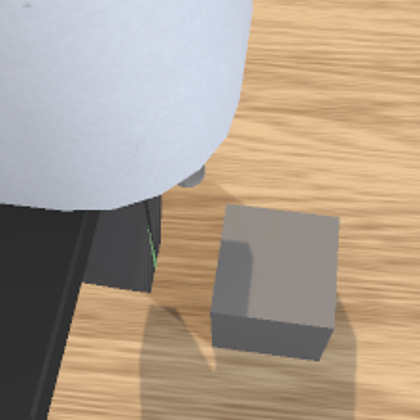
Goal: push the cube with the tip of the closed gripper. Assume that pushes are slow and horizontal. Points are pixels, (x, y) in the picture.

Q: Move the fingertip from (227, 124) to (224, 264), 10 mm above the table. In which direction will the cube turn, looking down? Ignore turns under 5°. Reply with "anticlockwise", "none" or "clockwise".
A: anticlockwise
